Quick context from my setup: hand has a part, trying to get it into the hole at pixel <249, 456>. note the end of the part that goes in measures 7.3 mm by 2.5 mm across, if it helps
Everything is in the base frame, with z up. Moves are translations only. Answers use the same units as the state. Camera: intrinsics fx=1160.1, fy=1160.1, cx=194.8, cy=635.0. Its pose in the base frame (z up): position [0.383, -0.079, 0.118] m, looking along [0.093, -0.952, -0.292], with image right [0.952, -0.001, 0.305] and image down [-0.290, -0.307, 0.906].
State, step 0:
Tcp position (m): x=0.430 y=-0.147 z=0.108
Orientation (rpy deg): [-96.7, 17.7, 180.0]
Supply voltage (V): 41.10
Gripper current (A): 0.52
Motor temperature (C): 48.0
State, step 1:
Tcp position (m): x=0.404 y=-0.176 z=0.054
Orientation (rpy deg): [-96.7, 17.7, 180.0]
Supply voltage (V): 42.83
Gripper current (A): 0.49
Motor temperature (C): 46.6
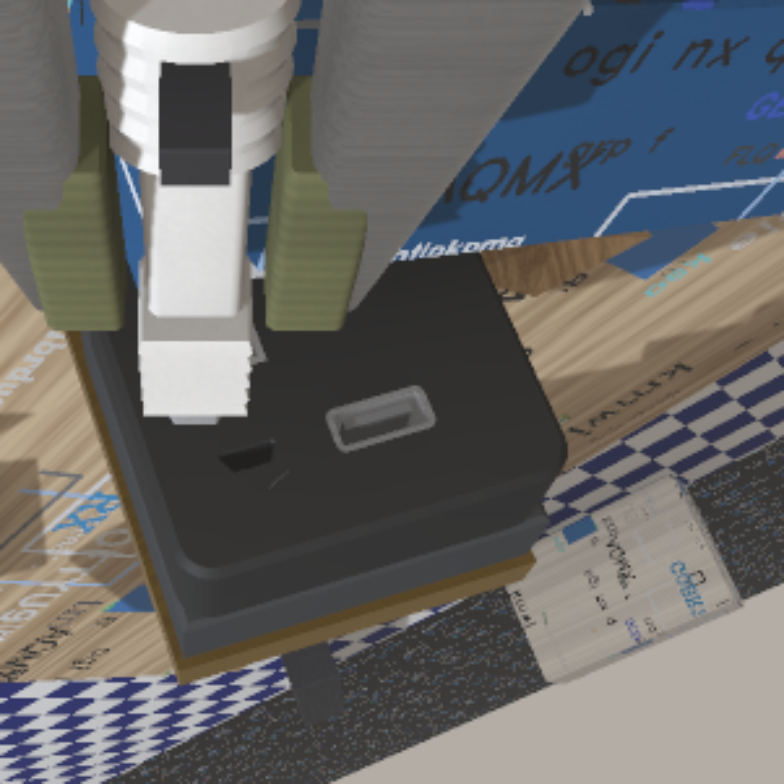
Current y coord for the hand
-0.176

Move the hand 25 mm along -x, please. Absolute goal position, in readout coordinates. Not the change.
x=0.379 y=-0.176 z=0.054

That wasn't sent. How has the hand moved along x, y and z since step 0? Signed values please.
x=-0.026 y=-0.029 z=-0.054

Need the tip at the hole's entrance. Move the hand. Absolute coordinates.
x=0.412 y=-0.191 z=0.054
